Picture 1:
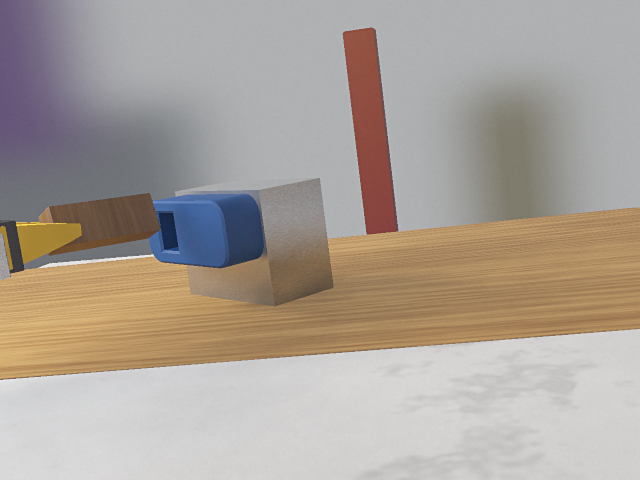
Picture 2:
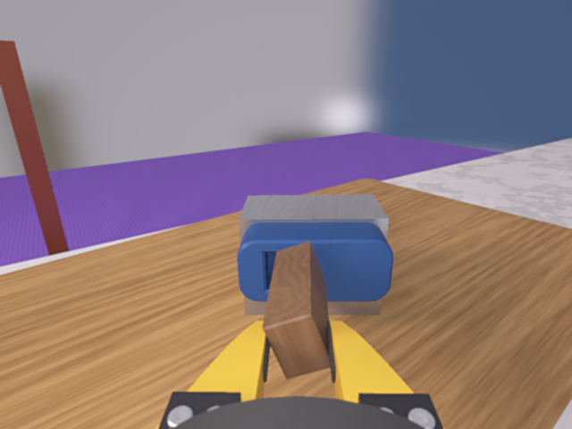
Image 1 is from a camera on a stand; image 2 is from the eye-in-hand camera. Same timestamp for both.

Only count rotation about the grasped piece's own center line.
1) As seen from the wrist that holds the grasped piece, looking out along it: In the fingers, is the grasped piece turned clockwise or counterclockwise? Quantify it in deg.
Counterclockwise, 20 degrees

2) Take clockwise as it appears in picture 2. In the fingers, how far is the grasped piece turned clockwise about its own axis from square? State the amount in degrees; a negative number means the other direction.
-20

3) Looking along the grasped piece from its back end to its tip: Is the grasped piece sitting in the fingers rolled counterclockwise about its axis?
Yes

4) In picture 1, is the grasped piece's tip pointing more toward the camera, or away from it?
Away
